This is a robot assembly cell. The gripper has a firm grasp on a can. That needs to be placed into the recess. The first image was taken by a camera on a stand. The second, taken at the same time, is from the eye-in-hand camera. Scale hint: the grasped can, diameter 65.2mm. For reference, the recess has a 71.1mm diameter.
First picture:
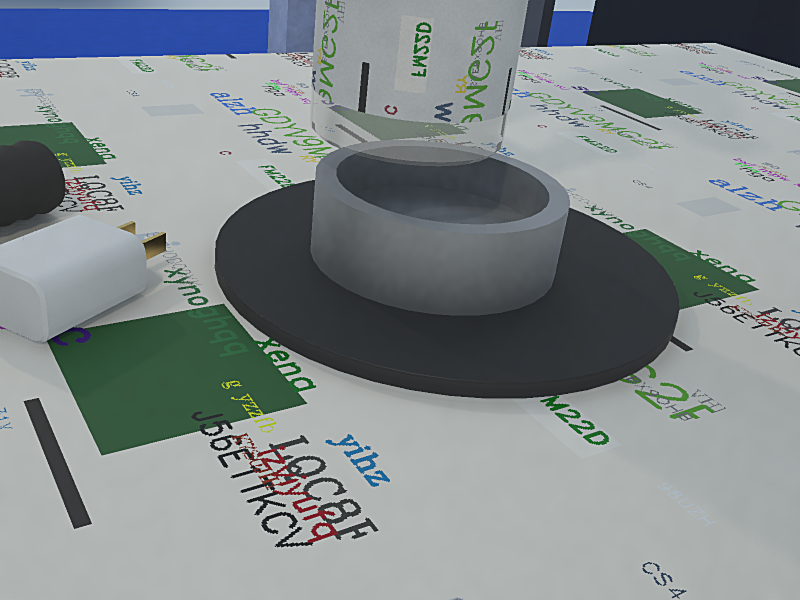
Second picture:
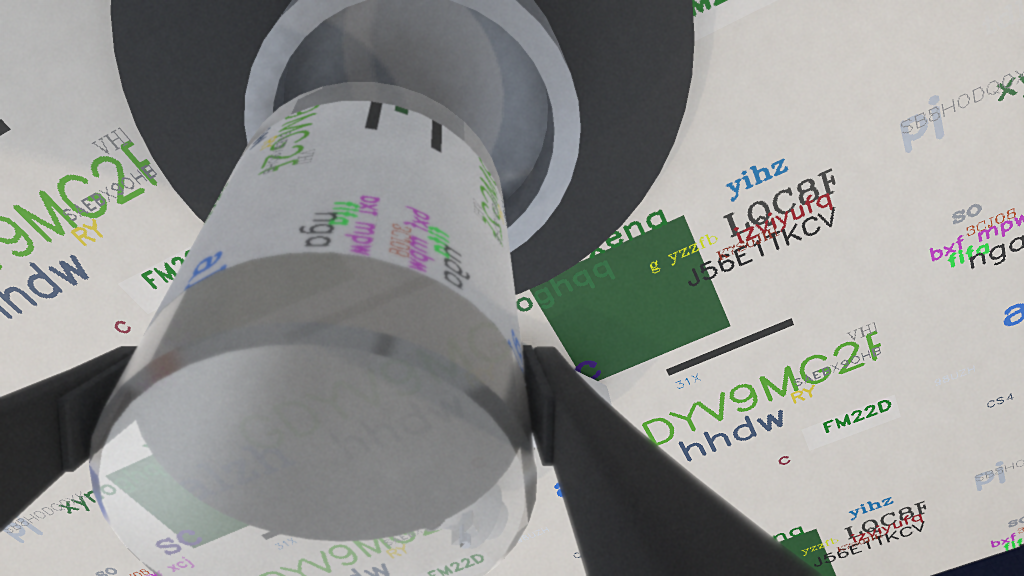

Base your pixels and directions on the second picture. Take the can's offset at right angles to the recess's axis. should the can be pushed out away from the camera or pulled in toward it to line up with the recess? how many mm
pulled in toward the camera, 15 mm

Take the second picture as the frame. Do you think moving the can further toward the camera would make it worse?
No

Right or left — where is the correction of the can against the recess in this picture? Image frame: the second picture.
Right

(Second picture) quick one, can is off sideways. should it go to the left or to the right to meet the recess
to the right

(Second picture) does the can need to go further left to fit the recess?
no
